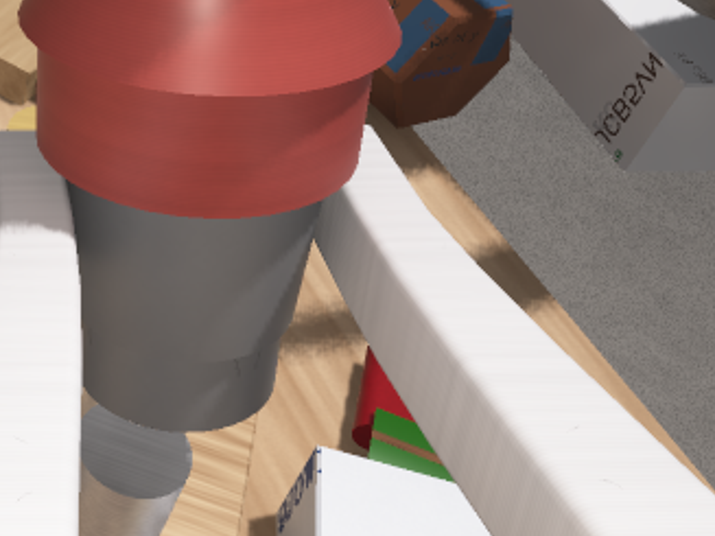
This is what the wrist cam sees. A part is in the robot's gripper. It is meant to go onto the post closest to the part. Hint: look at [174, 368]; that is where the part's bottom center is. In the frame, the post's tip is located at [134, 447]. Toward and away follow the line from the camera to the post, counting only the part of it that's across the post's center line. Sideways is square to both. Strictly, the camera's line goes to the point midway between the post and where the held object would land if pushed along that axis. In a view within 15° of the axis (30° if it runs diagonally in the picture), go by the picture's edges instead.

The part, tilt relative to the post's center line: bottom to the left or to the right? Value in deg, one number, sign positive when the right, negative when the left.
13.9
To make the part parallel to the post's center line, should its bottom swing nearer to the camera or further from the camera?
Further
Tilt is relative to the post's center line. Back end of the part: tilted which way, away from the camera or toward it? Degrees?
Away from the camera, 8.5°
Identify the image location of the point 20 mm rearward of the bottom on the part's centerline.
[188, 204]
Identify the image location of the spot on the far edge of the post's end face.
[152, 405]
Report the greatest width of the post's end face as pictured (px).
121 px
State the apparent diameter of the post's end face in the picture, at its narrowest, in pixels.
94 px
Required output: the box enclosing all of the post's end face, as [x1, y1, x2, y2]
[76, 398, 192, 499]
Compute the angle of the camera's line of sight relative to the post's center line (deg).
38.3°
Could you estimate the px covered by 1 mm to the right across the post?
9.0
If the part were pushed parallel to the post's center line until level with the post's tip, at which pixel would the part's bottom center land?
[141, 445]
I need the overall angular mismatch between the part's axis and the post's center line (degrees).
16.3°
